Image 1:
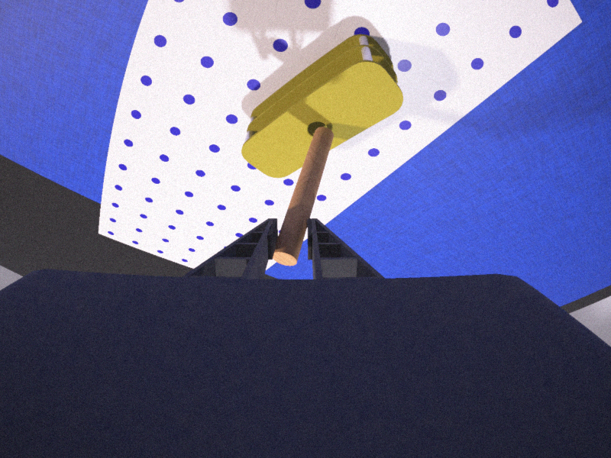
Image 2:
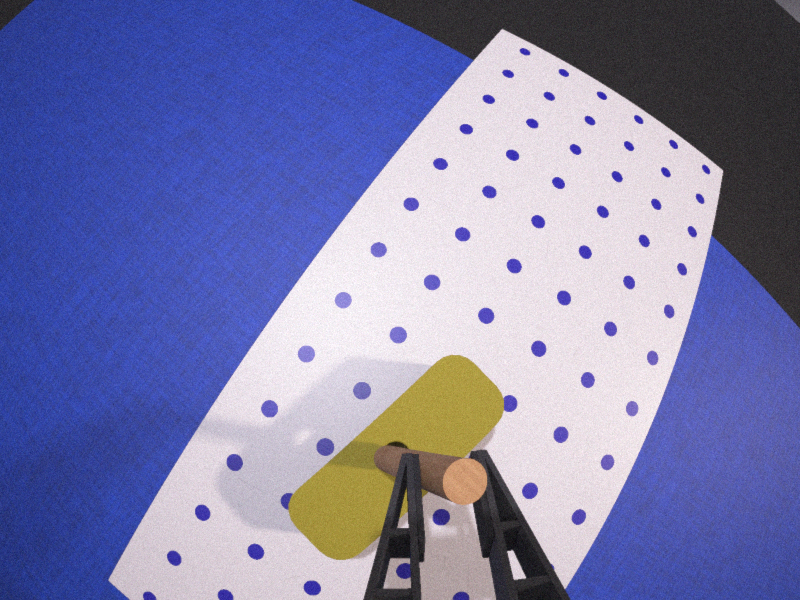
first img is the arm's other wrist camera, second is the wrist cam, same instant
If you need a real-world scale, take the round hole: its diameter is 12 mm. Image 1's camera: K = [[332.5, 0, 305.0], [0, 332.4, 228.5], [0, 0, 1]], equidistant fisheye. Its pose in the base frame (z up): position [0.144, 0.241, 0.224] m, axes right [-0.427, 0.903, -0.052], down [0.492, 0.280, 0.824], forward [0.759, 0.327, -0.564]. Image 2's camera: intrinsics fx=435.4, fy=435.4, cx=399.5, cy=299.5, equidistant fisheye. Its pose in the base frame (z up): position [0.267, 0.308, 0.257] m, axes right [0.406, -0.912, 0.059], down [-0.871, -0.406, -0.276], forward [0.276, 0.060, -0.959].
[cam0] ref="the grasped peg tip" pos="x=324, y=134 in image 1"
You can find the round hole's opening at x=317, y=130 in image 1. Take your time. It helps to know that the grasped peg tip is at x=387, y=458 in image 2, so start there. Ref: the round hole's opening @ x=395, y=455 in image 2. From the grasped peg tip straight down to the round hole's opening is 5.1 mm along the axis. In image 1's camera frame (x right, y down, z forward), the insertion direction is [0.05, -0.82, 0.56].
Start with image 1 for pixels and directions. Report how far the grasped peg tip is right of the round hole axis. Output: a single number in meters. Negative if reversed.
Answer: 0.0039
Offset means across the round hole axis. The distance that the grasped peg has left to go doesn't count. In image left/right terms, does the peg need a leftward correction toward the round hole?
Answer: Yes
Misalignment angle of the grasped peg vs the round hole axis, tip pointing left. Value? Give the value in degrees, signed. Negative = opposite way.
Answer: -11
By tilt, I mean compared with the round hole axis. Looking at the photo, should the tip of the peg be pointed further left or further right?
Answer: It should be pointed further left.
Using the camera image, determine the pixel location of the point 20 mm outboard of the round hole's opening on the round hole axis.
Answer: x=316, y=152
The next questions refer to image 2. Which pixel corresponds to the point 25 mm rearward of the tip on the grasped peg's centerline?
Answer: x=402, y=463
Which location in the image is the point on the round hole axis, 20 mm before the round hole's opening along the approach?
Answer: x=398, y=459
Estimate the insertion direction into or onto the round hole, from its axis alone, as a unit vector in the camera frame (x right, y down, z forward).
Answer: [-0.06, 0.28, 0.96]
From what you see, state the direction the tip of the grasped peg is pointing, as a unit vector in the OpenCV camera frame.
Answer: [-0.24, 0.28, 0.93]
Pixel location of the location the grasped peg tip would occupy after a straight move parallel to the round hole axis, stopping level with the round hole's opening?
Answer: x=386, y=457
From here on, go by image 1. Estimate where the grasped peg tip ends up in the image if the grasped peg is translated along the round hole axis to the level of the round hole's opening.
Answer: x=324, y=129
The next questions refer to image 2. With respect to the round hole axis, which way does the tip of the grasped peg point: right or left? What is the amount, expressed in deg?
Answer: 11° left
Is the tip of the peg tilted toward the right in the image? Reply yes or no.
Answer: no
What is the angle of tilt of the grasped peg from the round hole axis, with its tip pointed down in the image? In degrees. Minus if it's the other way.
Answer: 1
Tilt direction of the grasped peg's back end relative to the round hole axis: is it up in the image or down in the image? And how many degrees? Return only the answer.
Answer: 1° up
